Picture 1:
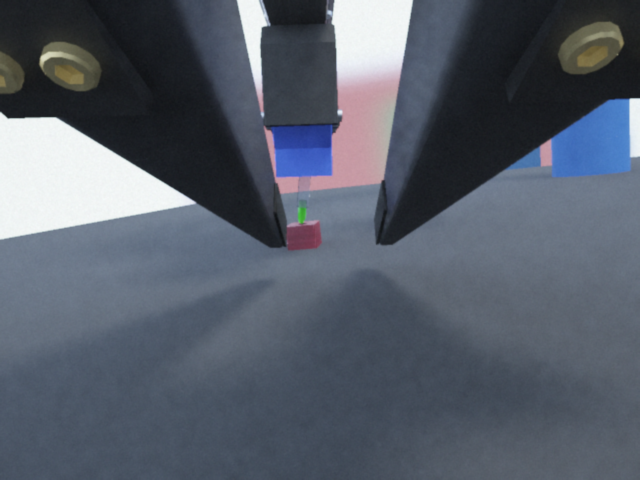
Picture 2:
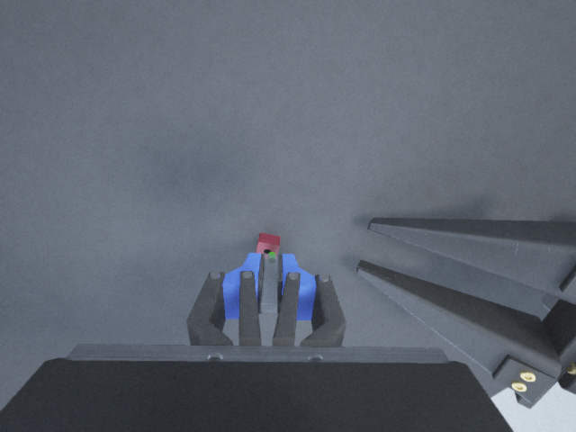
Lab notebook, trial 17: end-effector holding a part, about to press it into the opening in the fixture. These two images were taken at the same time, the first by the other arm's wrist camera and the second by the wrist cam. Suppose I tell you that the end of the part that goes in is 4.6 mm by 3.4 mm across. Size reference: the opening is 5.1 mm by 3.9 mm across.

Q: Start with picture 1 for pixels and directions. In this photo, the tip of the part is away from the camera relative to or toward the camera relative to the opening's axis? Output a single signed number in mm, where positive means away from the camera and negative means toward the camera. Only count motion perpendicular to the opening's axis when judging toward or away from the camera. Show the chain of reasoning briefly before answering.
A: Picture 1: tip at (301, 222), opening at (302, 223)
Picture 2: tip at (272, 253), opening at (267, 251)
Let g be the gap along the axis, d the offset away from picture 1's camera, and s the offset to the right in picture 1
s ≈ -0.6 mm
In picture 1 it looks 0.4 mm out along the axis: 0.99 g + 0.11 d = 0.4
In picture 2 it looks 3.2 mm across the axis (right is positive): -0.99 d - 0.11 s = 3.2
Solving: g = 0.8 mm, d = -3.2 mm
Final answer: -3.2
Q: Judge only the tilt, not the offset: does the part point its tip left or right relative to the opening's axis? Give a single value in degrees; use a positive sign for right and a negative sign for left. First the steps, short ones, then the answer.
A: Tip at (301, 222)
10 mm back along its center line: (303, 200)
If it were straight, that would be at (298, 200)
The difference has a component of 4.5 px right
At about 2.24 px/mm, that's 4.5 / 2.24 = 2.0 mm
Its tail end leans asin(2.0 / 10) = 12° that way, so its tip points left
Final answer: -12
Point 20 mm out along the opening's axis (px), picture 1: (297, 179)
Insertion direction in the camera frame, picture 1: [0.11, 0.98, 0.16]
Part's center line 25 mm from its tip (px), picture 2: (270, 273)
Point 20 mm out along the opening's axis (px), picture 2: (265, 273)
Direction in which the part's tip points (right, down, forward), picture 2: [-0.04, -0.33, 0.94]
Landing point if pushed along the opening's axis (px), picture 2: (272, 252)
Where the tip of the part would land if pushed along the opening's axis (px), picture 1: (301, 224)
